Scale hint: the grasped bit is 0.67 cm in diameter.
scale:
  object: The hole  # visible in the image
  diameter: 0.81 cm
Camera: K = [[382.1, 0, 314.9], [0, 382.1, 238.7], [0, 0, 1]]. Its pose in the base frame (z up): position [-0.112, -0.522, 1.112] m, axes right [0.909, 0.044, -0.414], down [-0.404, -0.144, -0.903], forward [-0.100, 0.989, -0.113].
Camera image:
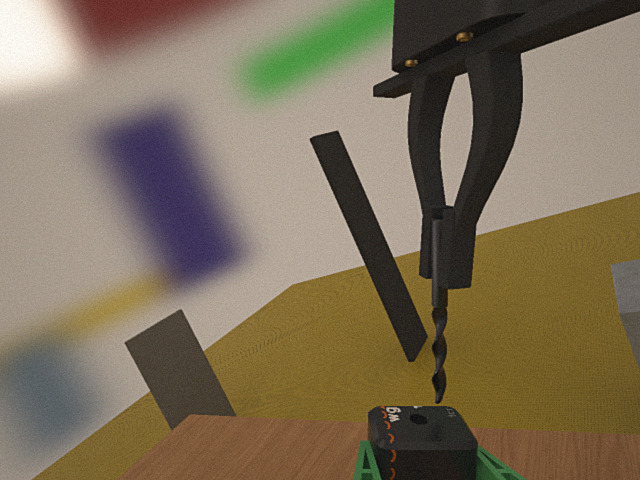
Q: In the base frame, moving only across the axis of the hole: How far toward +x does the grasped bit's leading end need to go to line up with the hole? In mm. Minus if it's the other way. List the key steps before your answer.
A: Move to the right ≈ -8.5 mm, along [0.88, -0.26, -0.40]
Move further from the camera ≈ -7.2 mm, along [0.24, 0.96, -0.11]
x: -8.5 × 0.88 + -7.2 × 0.24 = -9.2 mm
Final answer: -9.2
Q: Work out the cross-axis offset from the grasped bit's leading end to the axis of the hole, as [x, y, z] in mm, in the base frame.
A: [-9.2, -4.7, 4.2]
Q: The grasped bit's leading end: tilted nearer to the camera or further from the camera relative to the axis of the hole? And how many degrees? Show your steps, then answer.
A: If it were straight, the grasped bit would be seen about 60° from end-on
It's seen about 51° from end-on
Its back end leans 60 - 51 = 9° nearer to the camera, so its leading end points further from the camera
Final answer: 9° further
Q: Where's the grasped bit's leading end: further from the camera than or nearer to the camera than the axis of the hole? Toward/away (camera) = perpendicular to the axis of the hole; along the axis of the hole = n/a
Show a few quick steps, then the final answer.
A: Leading end at (438, 399), hole at (418, 418)
Gap along the axis ≈ 7.0 mm
Pushed straight in, it lands at (438, 413)
Its miss has a component of 8.8 px further from the camera
Scale that way ≈ 1.23 px/mm
Offset = 8.8 / 1.23 = 7.2 mm
Final answer: Further
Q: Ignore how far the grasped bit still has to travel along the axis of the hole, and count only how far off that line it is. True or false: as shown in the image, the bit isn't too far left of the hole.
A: True
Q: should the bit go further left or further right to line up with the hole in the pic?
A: further left
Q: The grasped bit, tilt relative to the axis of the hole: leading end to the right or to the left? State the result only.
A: Right
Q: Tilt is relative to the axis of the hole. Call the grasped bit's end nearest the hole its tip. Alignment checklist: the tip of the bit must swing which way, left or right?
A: left
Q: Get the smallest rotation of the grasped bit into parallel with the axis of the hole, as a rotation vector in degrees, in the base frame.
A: [-7, 4, 3]
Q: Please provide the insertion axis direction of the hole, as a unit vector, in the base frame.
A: [-0.41, 0.00, -0.91]
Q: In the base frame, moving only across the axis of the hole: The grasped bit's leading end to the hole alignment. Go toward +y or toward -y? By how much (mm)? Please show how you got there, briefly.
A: Move to the right ≈ -8.5 mm, along [0.88, -0.26, -0.40]
Move further from the camera ≈ -7.2 mm, along [0.24, 0.96, -0.11]
y: -8.5 × -0.26 + -7.2 × 0.96 = -4.7 mm
Final answer: 4.7 mm -y
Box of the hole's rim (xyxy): [409, 413, 427, 424]
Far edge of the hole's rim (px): (419, 413)
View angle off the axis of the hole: 58°
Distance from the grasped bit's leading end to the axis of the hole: 11.1 mm
